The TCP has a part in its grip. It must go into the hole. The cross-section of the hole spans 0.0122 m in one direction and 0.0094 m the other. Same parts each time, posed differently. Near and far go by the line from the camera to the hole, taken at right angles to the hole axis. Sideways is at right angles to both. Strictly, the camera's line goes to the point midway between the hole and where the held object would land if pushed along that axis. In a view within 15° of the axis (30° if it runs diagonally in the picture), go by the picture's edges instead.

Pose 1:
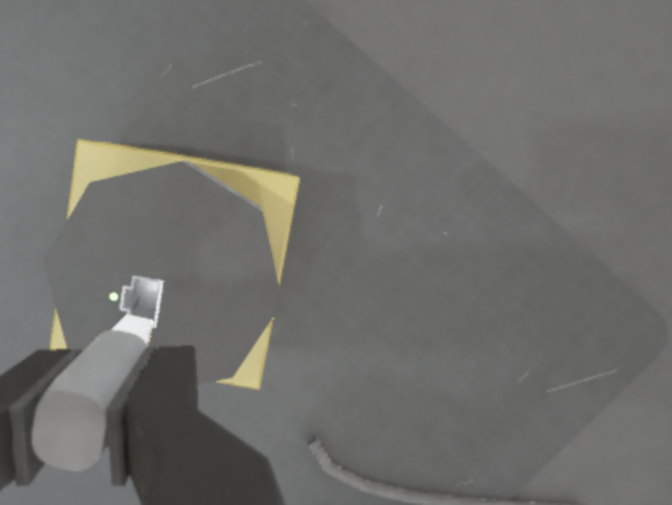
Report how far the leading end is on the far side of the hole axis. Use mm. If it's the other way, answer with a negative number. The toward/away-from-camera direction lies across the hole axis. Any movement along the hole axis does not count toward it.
2.5
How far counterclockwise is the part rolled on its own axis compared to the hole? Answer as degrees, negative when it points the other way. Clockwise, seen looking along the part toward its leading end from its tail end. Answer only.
-1

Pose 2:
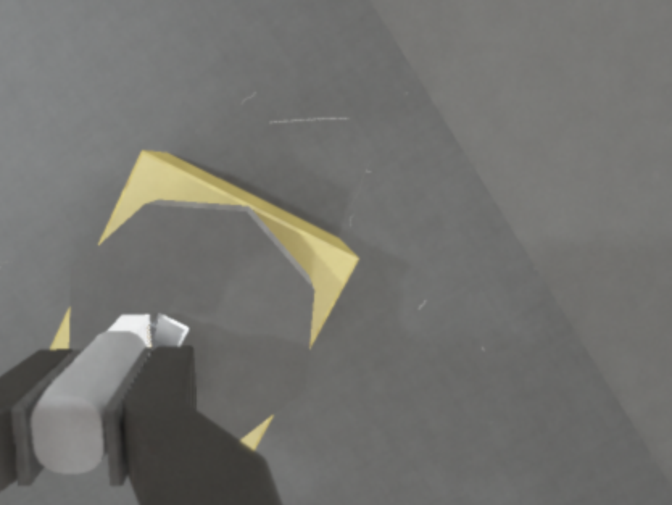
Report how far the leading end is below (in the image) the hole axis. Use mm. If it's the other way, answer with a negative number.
-4.3
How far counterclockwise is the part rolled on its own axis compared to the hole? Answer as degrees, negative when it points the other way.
29

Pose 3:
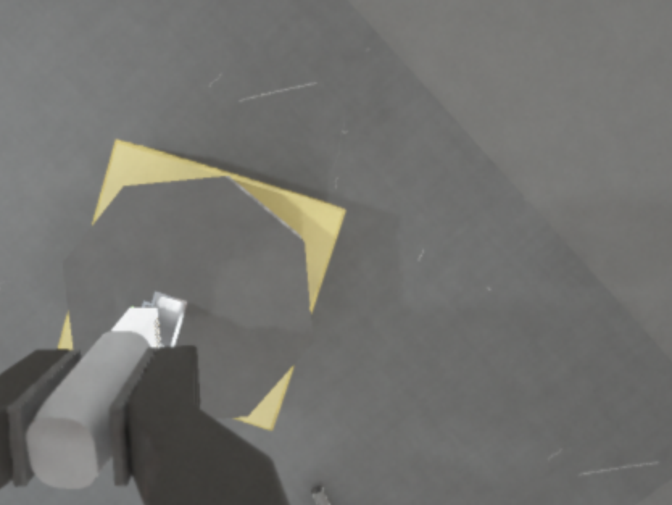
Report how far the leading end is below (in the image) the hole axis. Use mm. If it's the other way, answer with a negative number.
-0.5
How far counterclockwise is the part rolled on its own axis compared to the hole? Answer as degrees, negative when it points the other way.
20

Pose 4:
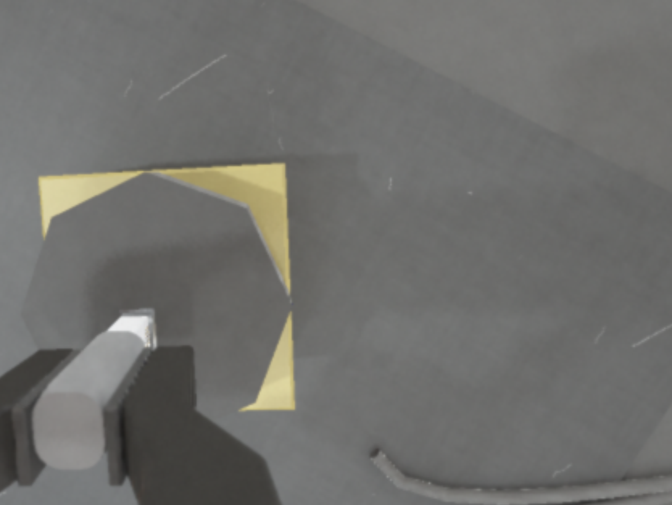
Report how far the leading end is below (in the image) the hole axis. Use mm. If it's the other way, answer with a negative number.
0.0
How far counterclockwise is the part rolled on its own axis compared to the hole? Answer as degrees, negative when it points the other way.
0

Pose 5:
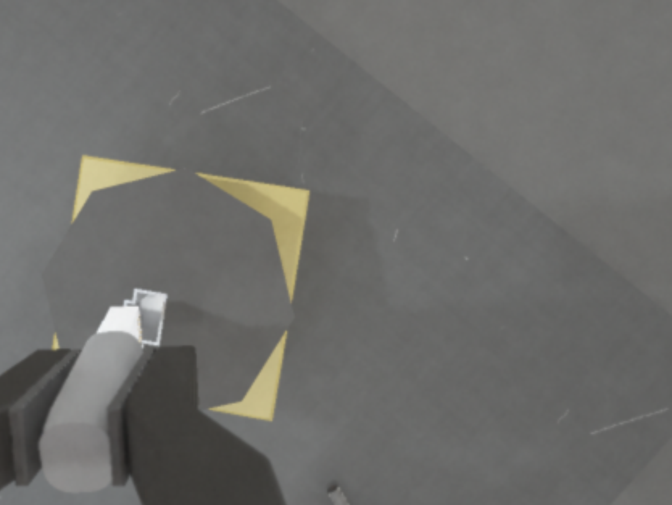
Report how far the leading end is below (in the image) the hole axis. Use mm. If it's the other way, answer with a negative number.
0.7
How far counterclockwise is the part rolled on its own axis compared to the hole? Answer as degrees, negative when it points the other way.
12

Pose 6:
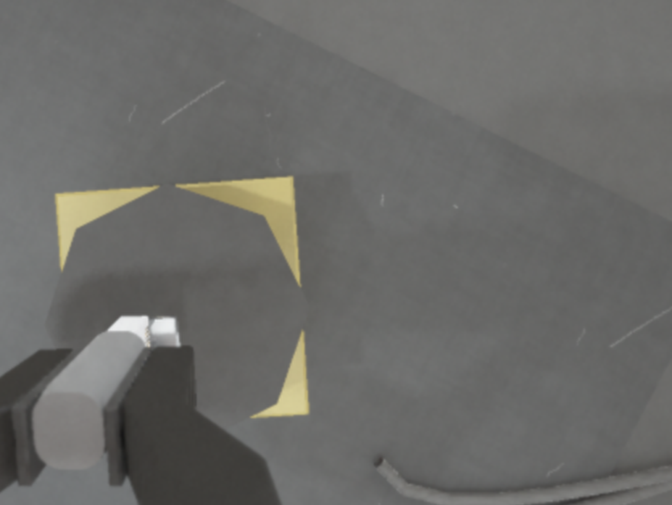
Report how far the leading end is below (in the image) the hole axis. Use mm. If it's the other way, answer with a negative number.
-2.3
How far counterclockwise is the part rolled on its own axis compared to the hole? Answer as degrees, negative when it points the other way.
-1

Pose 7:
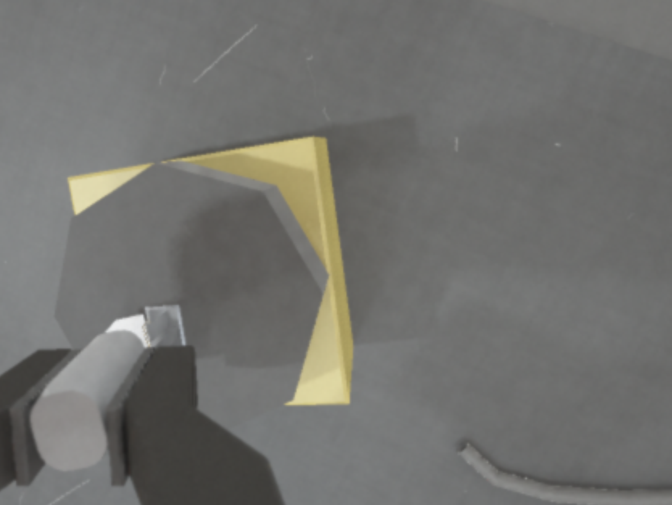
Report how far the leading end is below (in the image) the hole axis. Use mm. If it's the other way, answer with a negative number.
2.0
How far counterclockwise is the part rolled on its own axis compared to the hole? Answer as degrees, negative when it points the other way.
6

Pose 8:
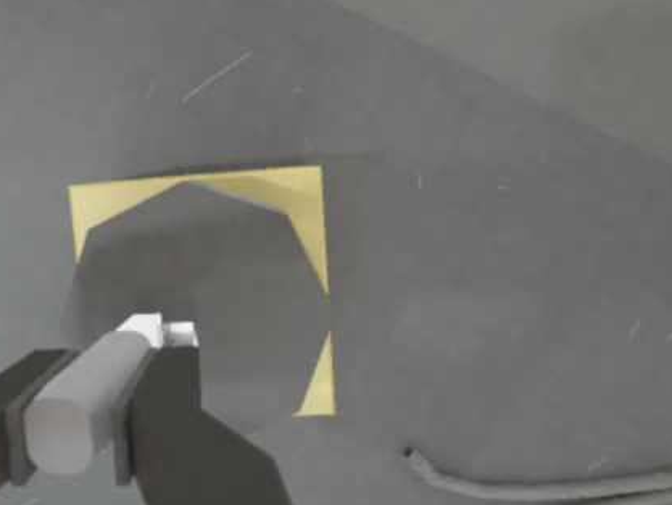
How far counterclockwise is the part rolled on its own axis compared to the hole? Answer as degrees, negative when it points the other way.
0
